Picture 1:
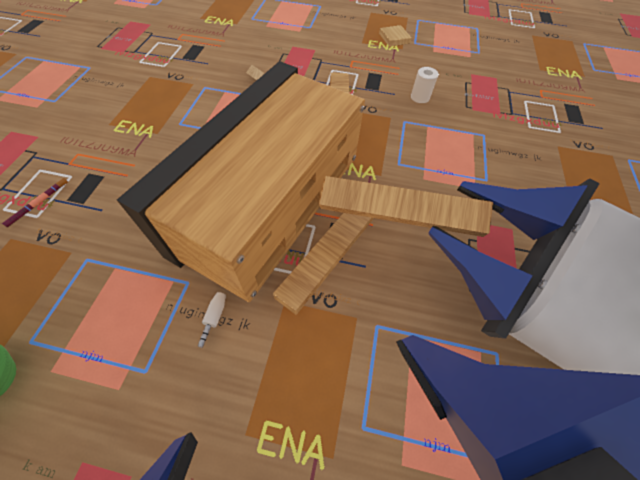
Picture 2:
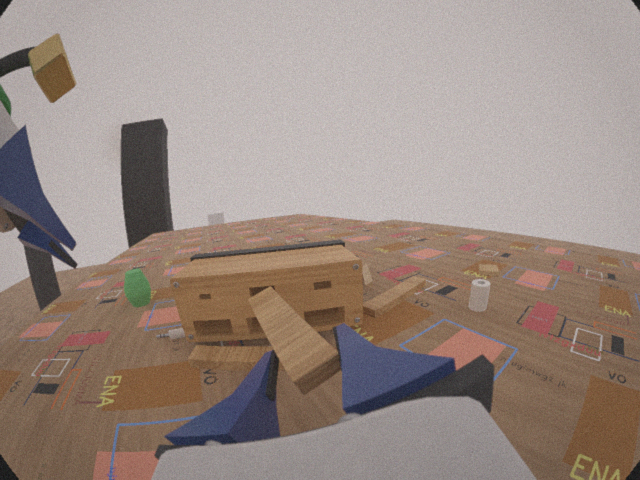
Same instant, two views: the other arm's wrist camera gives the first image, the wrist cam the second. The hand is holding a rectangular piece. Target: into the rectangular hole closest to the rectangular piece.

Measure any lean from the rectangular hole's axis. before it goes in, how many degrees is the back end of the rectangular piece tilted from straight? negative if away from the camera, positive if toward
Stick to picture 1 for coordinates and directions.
-6°
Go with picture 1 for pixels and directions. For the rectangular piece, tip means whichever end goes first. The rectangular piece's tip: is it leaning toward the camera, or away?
toward
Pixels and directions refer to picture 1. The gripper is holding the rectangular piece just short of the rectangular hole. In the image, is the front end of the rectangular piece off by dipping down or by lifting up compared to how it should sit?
down
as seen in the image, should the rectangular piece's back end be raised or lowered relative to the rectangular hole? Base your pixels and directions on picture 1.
it should be lowered.
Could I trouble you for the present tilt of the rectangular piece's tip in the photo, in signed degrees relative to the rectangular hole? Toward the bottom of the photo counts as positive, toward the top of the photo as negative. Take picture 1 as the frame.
+15°
